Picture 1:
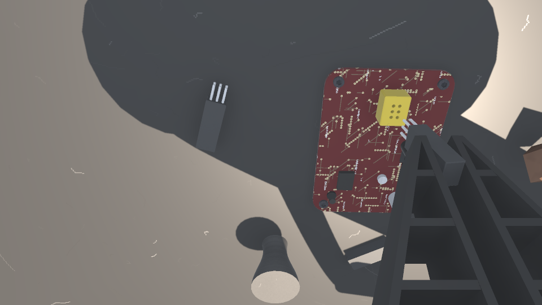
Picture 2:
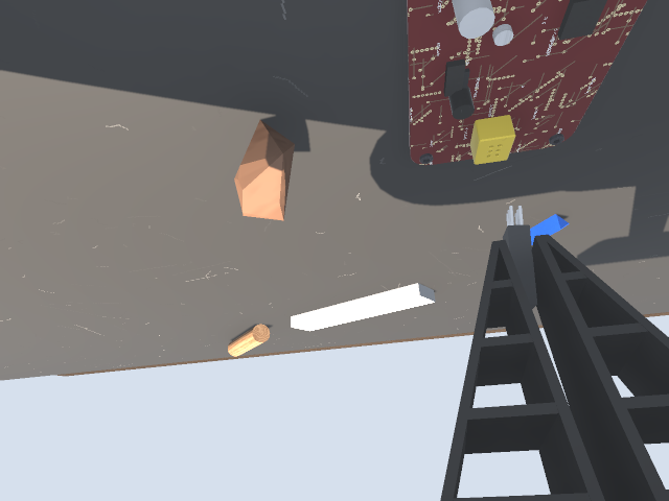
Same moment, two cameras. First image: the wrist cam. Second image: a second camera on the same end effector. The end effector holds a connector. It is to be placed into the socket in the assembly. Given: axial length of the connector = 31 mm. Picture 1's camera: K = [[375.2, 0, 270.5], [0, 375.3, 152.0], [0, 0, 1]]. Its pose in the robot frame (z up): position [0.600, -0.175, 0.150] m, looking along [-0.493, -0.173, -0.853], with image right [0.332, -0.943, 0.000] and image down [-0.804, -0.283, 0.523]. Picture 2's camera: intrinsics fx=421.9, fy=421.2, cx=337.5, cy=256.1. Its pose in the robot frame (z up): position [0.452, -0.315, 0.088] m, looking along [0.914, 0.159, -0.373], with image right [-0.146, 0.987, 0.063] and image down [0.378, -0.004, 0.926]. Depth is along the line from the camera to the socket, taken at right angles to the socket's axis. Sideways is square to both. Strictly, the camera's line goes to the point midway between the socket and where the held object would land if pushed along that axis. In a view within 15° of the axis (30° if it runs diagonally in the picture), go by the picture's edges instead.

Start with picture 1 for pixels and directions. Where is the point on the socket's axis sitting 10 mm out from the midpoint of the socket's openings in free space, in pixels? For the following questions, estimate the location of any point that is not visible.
(402, 123)
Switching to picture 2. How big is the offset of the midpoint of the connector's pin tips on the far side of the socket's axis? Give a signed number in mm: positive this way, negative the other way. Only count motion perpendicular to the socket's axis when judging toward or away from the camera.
4.1
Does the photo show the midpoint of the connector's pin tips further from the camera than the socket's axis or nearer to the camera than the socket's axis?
Further
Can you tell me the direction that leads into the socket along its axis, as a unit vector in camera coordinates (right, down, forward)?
[-0.06, -0.93, 0.37]
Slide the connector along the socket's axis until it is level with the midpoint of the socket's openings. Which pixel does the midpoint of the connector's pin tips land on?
(500, 156)
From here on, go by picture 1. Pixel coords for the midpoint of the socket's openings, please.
(395, 112)
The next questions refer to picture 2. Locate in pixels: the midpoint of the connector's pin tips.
(513, 210)
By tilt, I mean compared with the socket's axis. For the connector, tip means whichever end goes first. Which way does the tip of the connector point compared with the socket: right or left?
Right
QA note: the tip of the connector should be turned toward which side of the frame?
Left
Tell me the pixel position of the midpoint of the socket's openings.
(494, 151)
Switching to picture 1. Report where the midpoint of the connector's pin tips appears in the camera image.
(405, 126)
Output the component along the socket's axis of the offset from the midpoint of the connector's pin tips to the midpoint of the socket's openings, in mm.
19.7
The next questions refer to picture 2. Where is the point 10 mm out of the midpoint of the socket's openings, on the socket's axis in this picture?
(500, 178)
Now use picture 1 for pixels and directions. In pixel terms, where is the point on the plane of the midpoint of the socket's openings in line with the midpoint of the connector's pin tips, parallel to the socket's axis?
(391, 103)
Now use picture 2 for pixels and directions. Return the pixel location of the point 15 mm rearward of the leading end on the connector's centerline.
(517, 255)
